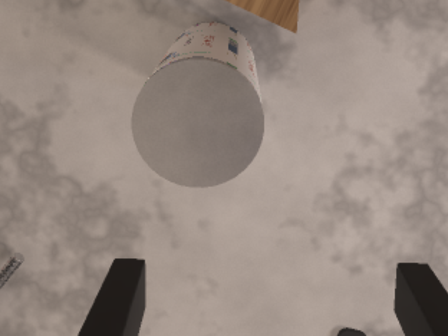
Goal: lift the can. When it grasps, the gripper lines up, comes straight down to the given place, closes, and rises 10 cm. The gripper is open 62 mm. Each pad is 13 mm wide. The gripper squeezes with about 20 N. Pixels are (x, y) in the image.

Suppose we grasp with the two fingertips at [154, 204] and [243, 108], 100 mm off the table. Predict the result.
A finger hits the can on the way in.
